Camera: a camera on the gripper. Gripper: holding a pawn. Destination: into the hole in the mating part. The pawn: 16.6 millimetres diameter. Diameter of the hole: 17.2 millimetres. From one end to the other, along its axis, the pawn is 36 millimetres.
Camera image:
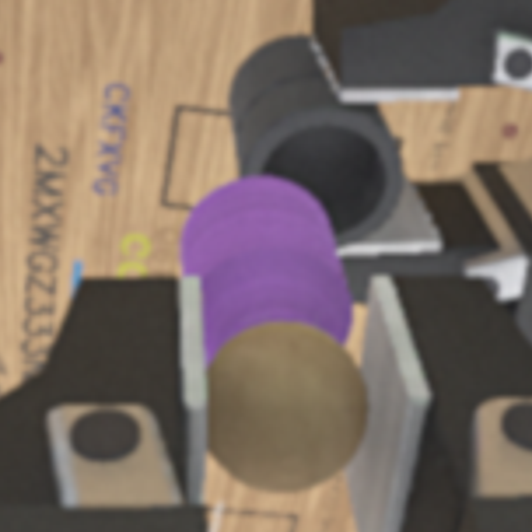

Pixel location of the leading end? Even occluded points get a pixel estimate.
(255, 242)

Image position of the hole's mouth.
(323, 183)

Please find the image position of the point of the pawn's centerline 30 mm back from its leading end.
(284, 416)

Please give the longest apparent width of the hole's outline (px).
128 px

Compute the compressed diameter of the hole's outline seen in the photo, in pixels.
111 px

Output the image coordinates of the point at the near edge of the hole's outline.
(311, 126)

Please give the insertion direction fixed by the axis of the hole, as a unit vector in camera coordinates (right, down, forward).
[-0.04, -0.64, 0.77]

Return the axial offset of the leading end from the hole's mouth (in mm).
22.8 mm

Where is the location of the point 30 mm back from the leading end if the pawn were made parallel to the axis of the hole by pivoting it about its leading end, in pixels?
(283, 426)

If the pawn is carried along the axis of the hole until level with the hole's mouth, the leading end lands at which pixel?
(241, 151)

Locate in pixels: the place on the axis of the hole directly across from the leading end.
(351, 277)

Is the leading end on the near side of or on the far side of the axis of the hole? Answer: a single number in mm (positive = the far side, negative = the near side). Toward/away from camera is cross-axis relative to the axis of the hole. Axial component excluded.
-7.3

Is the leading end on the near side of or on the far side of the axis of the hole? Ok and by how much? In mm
Near side, 7.3 mm

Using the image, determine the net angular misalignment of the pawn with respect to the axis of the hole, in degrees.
2°
